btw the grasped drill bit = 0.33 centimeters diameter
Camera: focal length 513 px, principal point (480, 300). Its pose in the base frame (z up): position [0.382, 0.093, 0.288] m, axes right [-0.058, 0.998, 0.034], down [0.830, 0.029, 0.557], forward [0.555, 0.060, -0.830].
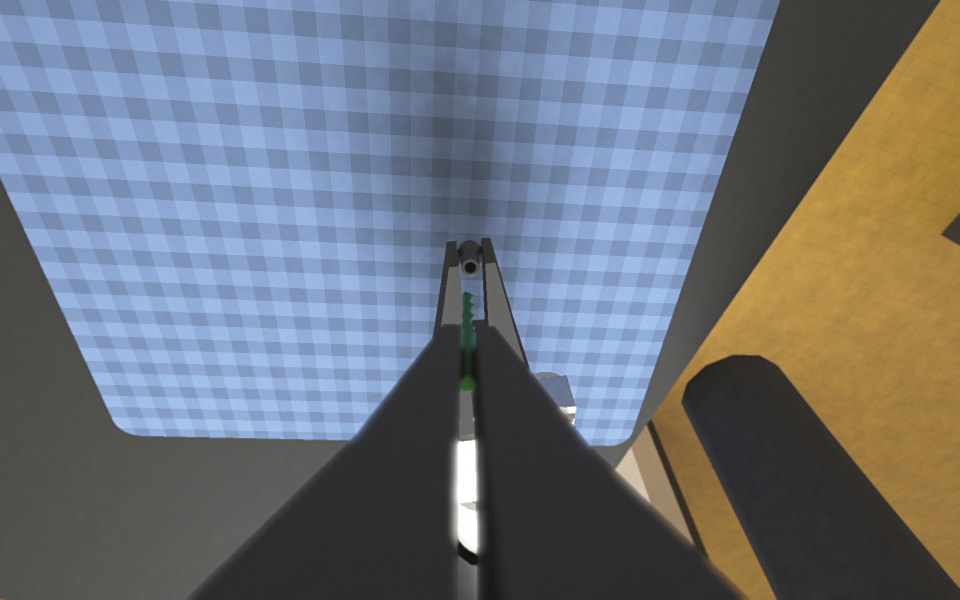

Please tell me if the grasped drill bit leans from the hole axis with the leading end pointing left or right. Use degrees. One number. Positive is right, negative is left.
0
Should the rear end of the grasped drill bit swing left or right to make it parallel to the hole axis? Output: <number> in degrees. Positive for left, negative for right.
0
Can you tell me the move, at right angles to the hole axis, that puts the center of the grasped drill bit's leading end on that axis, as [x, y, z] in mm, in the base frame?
[-0.6, 0.7, -0.2]
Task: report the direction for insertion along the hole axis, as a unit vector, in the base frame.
[0.26, 0.02, -0.96]
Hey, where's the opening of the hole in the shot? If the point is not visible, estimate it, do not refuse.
(470, 267)
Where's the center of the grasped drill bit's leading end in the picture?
(468, 295)
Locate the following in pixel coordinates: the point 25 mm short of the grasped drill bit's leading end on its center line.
(468, 326)
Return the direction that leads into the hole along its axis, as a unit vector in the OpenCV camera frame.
[-0.03, -0.32, 0.95]
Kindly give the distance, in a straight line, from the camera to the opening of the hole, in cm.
17.1 cm
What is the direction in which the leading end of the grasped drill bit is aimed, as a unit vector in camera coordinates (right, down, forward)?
[-0.02, -0.30, 0.95]
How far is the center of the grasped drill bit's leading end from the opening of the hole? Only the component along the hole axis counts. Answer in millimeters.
Can't tell exactly from nearly end-on: roughly 23 to 41 mm. A side view would settle it.
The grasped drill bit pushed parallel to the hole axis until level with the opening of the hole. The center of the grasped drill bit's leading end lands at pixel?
(468, 269)
